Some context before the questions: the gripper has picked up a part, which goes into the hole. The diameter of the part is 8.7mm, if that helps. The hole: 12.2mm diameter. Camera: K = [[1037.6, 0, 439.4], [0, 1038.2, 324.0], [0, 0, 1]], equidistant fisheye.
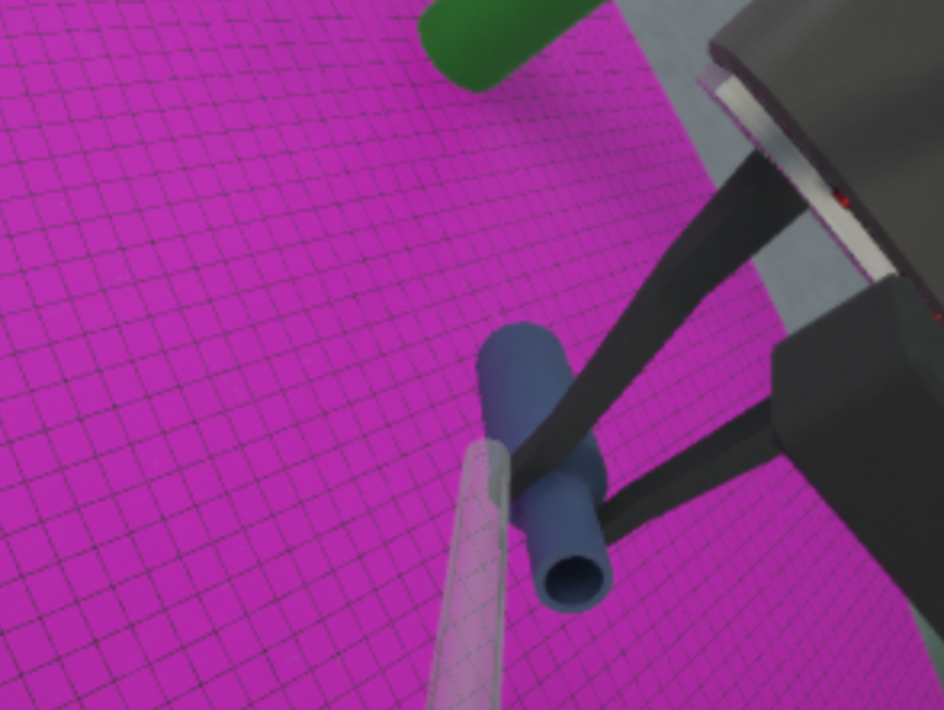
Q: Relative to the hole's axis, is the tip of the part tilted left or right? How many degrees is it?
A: 4 deg right

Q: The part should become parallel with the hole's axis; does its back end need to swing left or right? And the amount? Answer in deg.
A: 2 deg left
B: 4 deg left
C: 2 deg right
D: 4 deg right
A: D

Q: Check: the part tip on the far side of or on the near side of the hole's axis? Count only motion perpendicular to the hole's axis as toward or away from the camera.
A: near side

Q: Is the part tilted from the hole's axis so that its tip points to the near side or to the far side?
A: far side

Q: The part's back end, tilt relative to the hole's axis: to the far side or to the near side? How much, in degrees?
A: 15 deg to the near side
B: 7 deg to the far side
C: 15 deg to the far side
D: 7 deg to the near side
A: D
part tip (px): [487, 460]
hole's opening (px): [573, 581]
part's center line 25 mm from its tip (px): [481, 515]
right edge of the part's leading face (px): [509, 456]
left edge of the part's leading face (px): [464, 463]
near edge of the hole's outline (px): [569, 556]
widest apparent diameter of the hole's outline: 60 px
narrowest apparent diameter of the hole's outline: 48 px
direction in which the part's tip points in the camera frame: [0.08, -0.24, 0.97]
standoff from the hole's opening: 1.8 mm
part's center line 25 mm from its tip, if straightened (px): [496, 528]
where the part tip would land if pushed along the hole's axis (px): [486, 455]
